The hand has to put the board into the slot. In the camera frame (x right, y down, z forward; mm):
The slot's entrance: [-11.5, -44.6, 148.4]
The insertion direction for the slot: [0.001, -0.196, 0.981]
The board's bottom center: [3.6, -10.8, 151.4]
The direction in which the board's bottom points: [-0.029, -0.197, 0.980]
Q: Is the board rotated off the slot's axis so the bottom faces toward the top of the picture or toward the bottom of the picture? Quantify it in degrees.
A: 0.0°
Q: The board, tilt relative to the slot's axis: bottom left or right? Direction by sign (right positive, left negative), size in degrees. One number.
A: -1.7
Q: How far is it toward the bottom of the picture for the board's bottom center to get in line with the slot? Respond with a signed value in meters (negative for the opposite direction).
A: -0.0338
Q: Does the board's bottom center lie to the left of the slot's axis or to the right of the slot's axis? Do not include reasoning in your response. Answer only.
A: Right
